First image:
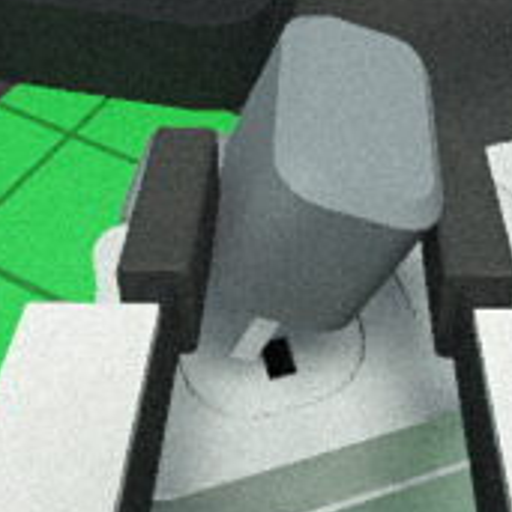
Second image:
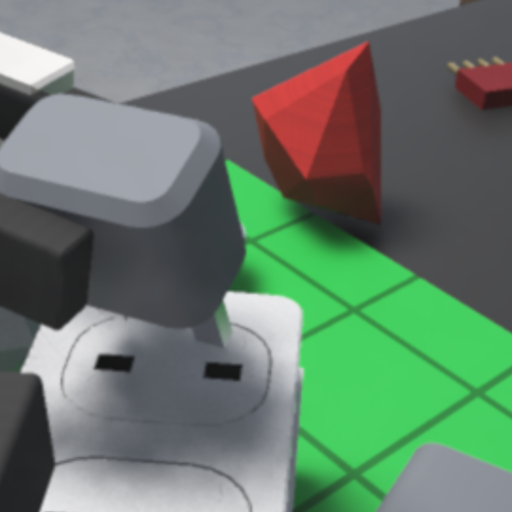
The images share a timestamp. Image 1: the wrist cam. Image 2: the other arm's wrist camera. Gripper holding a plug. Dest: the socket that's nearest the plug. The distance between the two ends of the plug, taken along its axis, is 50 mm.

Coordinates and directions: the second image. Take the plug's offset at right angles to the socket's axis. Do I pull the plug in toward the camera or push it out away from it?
Pull it in toward the camera, 2.9 mm.
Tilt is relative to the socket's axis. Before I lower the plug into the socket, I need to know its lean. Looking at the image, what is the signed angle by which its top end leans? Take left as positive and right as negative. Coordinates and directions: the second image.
11.6°
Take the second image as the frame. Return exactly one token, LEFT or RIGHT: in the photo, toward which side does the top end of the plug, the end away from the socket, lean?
LEFT
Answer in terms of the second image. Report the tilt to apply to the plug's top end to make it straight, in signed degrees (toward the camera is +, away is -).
-16.0°
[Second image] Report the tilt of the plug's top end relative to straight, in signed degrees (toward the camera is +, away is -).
+16.0°
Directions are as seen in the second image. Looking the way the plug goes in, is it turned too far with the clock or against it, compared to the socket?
With it
